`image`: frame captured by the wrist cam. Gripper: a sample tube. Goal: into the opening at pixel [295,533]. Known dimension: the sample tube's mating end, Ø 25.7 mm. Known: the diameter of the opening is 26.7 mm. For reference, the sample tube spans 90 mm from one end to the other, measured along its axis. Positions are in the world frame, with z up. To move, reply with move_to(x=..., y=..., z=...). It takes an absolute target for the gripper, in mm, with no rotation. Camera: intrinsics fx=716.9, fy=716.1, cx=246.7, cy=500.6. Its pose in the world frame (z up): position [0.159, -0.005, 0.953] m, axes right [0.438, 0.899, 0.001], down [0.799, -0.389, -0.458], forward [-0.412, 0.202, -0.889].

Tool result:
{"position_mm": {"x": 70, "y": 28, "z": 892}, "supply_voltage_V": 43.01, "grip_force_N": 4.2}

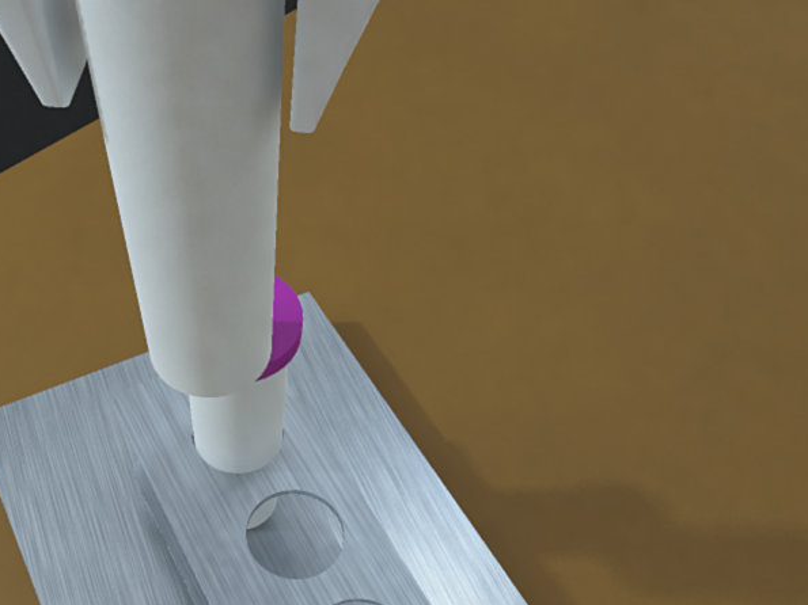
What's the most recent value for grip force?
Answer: 4.2 N
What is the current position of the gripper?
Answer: {"x": 70, "y": 28, "z": 892}
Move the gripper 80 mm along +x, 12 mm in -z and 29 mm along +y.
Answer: move_to(x=150, y=57, z=880)
